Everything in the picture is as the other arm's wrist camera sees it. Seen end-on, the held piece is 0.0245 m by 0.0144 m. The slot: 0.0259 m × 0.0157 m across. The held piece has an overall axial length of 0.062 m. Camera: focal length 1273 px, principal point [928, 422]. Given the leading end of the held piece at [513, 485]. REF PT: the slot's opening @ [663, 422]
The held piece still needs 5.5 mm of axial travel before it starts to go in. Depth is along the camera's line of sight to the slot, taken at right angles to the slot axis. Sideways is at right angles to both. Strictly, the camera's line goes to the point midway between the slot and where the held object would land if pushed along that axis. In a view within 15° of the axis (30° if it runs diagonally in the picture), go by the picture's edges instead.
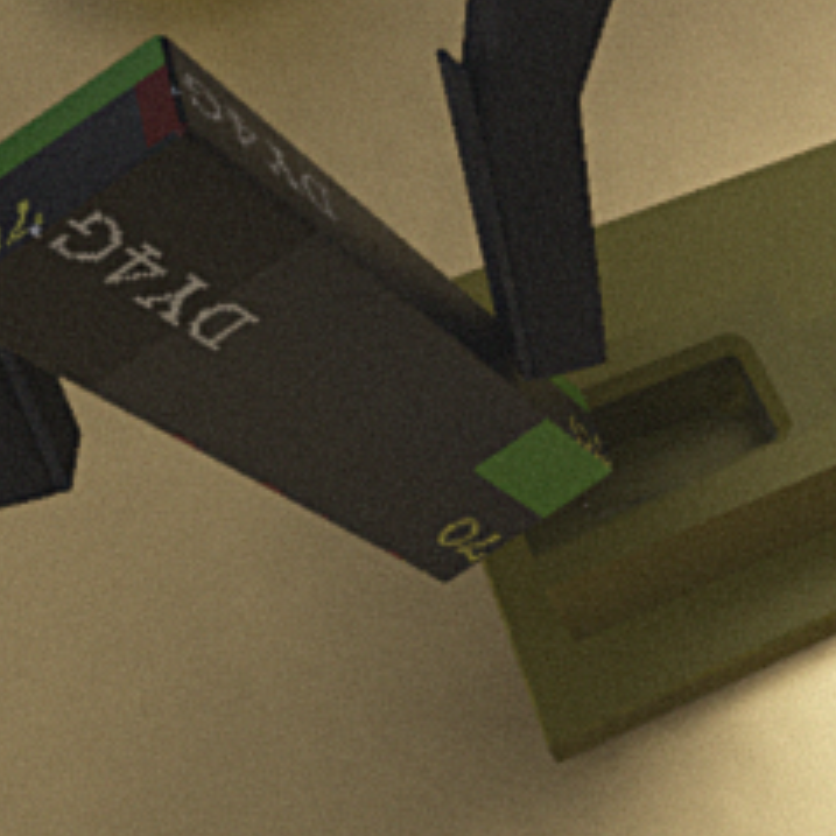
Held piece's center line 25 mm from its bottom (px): [370, 386]
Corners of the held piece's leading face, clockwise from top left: [419, 499], [577, 391], [613, 470], [446, 583]
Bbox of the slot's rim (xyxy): [548, 342, 780, 509]
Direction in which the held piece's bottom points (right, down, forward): [0.32, 0.45, 0.83]
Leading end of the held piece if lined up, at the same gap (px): [656, 398]
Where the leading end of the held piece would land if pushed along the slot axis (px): [525, 507]
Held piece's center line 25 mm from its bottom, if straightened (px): [448, 363]
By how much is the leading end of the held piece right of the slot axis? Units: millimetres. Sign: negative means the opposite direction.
-19.6
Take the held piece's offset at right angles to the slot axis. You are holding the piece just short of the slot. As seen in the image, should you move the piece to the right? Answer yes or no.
Yes
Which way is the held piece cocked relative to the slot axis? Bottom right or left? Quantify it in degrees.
19° right
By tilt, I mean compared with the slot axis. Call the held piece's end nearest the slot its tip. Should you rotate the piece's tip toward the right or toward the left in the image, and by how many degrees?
Toward the left, 19°
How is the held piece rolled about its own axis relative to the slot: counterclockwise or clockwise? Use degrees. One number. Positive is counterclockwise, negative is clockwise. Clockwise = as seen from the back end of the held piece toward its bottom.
+1
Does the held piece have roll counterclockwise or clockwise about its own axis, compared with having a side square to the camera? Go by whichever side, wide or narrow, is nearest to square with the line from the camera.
Clockwise
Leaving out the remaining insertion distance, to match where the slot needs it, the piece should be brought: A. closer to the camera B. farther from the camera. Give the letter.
B
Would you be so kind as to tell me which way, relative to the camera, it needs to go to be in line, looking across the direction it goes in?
Away from the camera
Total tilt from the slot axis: 19°
